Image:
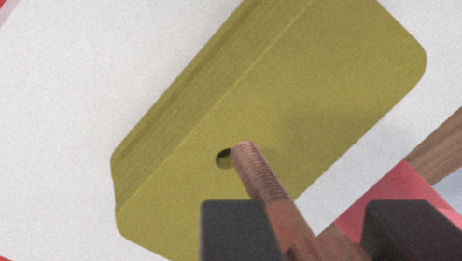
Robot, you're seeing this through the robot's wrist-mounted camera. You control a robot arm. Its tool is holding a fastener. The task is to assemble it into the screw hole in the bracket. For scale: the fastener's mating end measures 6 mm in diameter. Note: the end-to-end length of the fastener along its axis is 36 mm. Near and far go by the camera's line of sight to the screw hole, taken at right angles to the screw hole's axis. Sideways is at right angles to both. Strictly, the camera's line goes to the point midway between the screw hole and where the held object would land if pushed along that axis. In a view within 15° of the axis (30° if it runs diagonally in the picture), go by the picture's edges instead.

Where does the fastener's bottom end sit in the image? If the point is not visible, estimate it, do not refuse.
(244, 153)
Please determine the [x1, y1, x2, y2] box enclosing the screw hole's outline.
[215, 148, 240, 169]
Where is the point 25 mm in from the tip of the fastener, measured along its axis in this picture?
(296, 243)
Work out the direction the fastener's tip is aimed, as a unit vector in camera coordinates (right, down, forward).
[-0.14, -0.42, 0.90]
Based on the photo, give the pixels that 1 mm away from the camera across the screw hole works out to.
3.2
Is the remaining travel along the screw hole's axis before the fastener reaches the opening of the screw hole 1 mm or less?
No
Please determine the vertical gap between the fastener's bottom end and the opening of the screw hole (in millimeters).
22.1 mm
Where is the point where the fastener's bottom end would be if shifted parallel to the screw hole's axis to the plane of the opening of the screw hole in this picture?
(215, 99)
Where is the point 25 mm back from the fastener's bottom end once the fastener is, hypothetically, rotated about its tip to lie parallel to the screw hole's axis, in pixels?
(296, 250)
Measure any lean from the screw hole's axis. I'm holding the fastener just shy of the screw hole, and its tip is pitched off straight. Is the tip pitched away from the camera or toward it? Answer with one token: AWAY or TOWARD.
AWAY
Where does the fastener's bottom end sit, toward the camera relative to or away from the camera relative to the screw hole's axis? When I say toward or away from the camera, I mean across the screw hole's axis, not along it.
Toward
